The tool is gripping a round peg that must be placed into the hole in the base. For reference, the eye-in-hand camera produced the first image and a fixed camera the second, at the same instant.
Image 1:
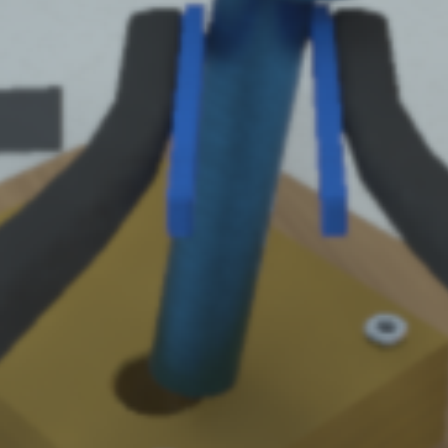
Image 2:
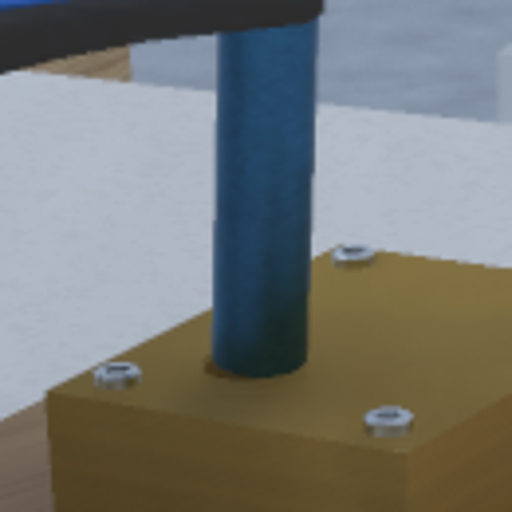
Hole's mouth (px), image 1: (160,381)
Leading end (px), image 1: (193,368)
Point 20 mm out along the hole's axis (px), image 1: (155,235)
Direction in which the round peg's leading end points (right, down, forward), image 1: [-0.17, 0.89, 0.43]
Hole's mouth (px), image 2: (252,362)
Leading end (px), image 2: (259,355)
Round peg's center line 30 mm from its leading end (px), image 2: (266,92)
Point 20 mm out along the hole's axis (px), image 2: (242,180)
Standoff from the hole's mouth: 2 mm
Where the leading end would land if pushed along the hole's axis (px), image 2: (260,373)
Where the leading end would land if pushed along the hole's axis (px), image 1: (194,381)

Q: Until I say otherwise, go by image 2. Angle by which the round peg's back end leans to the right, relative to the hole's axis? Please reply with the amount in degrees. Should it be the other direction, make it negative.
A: 4

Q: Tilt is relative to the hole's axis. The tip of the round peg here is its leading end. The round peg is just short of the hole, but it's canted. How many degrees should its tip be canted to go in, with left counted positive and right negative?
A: -4°

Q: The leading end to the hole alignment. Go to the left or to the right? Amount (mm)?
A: Left, 1 mm

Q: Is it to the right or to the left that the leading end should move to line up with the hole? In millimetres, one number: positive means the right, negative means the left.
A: -1

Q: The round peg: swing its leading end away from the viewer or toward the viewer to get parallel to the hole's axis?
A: Toward

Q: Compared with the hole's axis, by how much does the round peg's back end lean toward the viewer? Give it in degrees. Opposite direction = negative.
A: 9

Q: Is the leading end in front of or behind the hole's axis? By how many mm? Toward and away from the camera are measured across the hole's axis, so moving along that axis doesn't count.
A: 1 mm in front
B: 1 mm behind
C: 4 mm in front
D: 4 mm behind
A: C

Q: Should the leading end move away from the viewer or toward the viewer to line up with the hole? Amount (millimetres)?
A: Away, 4 mm
